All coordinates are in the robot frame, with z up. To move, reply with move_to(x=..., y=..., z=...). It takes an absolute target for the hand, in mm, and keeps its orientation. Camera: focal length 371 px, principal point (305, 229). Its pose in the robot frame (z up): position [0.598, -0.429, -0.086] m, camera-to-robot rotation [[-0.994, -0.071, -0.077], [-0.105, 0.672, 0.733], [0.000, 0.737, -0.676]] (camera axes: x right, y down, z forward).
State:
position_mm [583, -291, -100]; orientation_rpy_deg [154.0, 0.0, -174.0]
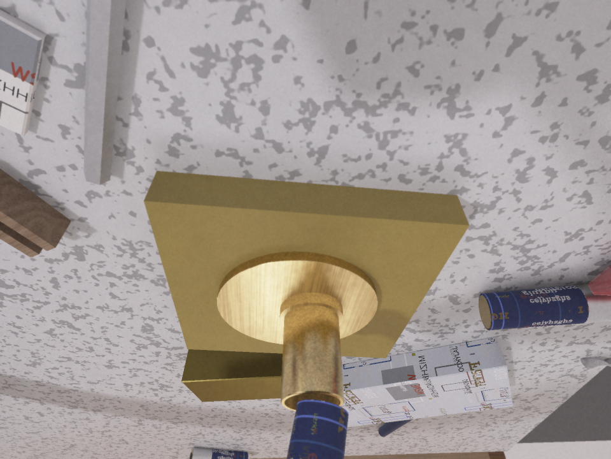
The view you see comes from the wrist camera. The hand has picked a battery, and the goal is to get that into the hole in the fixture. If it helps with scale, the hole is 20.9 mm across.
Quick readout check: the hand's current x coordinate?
583 mm

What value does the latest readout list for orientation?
[154.0, 0.0, -174.0]

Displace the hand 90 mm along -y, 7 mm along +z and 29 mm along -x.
move_to(x=554, y=-381, z=-93)
